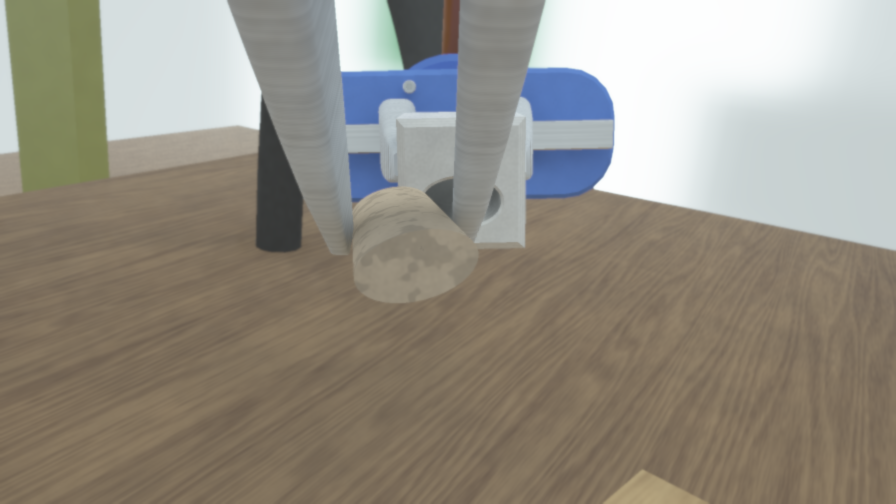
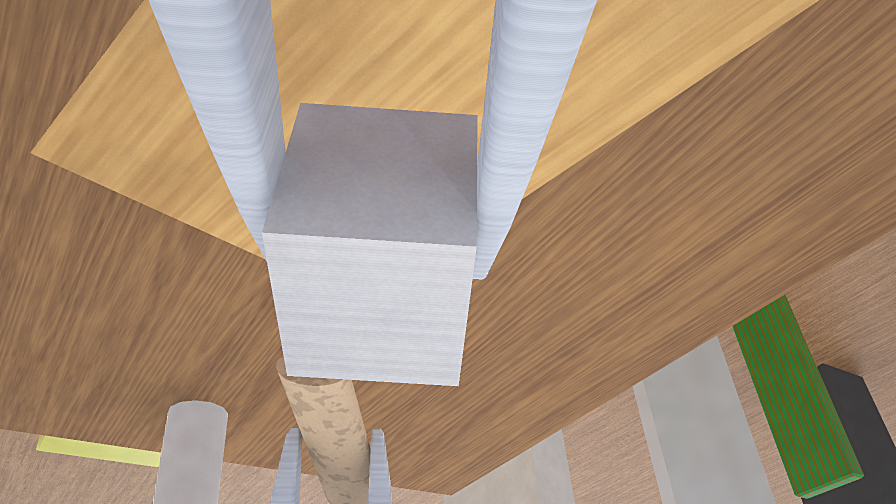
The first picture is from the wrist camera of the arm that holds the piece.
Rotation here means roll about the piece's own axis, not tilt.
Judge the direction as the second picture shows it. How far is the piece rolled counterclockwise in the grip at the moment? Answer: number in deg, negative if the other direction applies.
-15.2
